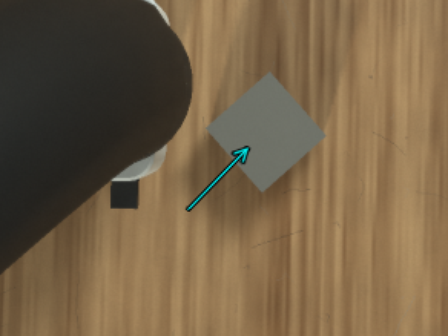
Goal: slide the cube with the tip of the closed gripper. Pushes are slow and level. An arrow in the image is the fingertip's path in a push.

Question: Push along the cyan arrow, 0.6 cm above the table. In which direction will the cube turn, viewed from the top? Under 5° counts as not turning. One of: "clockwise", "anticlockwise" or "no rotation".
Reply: no rotation
